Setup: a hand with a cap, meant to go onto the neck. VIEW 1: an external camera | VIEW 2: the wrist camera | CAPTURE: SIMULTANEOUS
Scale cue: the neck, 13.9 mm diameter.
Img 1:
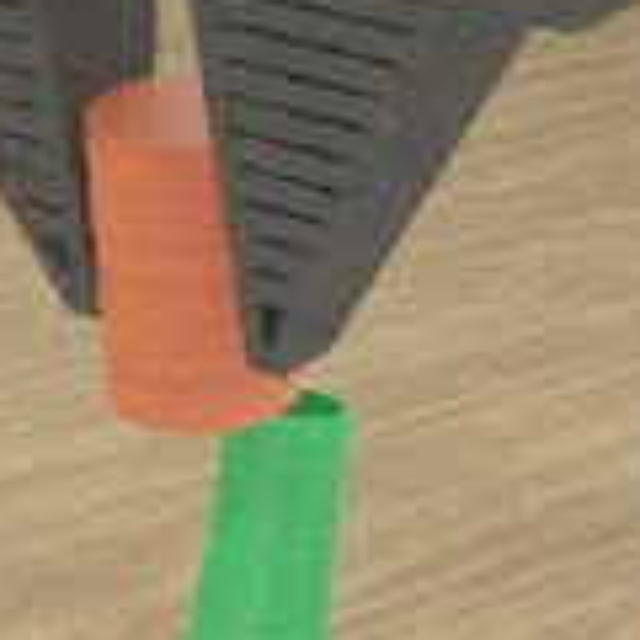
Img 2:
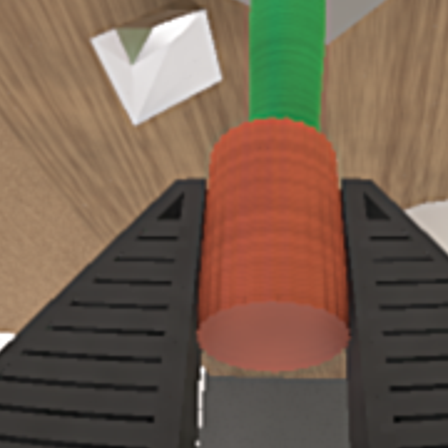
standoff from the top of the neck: 4.3 mm
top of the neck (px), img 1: (291, 402)
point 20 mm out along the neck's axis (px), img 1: (316, 223)
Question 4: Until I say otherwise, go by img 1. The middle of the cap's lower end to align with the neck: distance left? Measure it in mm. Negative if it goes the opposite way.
-9.3
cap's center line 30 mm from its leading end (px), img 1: (187, 124)
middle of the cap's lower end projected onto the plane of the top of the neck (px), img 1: (198, 429)
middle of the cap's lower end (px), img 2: (273, 163)
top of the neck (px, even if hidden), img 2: (282, 187)
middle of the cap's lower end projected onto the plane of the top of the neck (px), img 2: (274, 139)
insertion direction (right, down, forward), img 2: [0.04, -0.85, 0.53]
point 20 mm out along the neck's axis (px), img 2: (278, 290)
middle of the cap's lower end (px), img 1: (203, 390)
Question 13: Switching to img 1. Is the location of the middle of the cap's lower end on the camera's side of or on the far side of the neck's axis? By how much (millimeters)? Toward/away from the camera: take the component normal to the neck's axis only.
camera's side, 14.5 mm
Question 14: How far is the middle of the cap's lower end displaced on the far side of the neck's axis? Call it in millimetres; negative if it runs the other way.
-14.5
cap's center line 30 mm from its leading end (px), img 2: (273, 329)
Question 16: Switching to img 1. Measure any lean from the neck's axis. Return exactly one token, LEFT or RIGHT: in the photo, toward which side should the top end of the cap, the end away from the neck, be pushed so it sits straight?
RIGHT
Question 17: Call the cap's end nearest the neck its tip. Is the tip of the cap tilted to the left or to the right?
The tip is tilted to the right.
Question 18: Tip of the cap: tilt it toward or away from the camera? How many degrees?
Toward, 10°
